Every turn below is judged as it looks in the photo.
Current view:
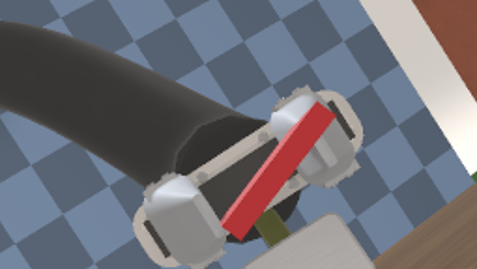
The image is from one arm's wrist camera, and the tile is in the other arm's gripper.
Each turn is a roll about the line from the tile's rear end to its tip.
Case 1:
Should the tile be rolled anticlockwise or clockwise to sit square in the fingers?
Clockwise
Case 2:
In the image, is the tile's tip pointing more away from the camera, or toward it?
Toward
